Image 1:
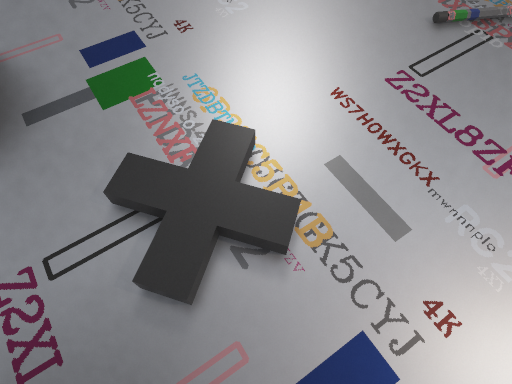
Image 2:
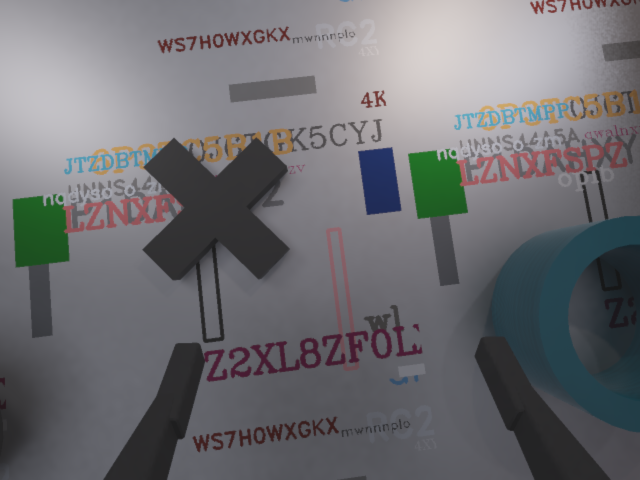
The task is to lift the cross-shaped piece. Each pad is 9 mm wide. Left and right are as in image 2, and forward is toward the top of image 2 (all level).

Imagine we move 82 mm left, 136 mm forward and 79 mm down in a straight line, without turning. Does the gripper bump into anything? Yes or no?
No
